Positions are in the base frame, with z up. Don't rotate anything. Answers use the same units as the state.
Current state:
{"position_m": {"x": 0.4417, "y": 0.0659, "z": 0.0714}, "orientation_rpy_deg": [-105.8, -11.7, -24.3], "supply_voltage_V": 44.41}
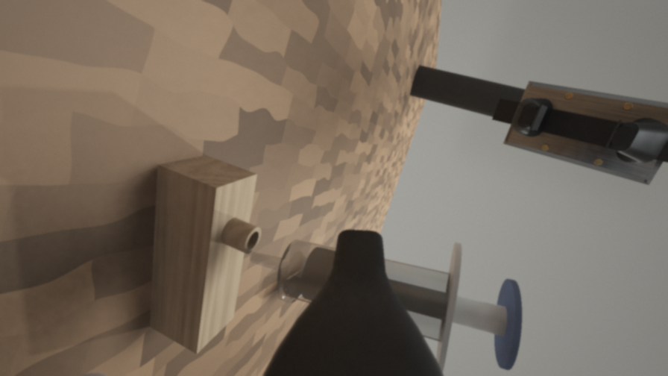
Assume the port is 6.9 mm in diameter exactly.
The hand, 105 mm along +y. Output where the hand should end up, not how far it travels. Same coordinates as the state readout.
{"x": 0.4417, "y": 0.1709, "z": 0.0714}
